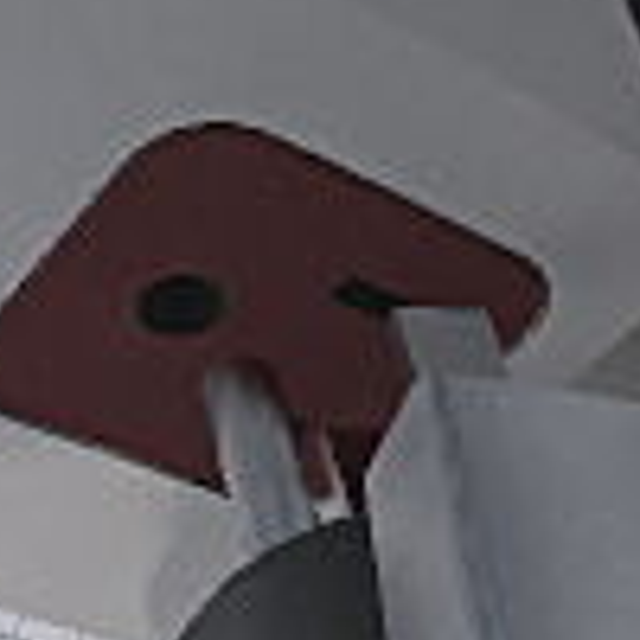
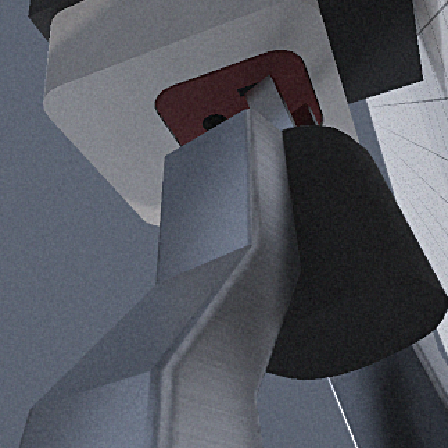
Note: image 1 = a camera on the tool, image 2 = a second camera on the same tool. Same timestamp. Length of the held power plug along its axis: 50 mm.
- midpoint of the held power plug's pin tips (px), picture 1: (324, 373)
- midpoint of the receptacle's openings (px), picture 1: (257, 337)
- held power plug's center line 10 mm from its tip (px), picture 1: (365, 508)
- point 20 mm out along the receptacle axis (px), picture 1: (299, 600)
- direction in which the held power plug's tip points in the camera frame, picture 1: [-0.17, -0.87, 0.47]
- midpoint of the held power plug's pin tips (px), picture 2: (257, 114)
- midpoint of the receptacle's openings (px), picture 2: (241, 114)
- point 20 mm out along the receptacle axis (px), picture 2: (253, 192)
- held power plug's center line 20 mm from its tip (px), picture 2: (288, 190)
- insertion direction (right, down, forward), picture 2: [-0.04, -0.81, 0.58]
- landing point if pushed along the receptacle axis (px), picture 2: (255, 104)
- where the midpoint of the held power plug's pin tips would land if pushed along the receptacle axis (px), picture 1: (318, 342)

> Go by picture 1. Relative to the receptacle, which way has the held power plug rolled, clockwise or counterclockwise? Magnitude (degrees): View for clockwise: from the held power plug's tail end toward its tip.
20 degrees counterclockwise

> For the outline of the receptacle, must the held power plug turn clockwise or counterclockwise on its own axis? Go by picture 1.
clockwise

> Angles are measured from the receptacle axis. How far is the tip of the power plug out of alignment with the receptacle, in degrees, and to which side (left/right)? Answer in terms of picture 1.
6 degrees, left

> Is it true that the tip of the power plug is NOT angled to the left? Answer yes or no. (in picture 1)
no

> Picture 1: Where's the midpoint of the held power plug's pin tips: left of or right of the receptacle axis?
right

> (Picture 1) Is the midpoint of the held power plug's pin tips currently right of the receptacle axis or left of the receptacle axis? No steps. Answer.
right

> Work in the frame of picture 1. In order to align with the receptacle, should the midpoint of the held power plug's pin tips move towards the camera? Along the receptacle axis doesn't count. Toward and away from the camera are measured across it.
yes

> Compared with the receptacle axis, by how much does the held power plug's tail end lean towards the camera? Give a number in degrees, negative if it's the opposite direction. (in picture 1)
-7

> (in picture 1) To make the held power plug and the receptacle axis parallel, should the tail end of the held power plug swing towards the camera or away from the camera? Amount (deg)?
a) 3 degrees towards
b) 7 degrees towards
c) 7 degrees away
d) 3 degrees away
b
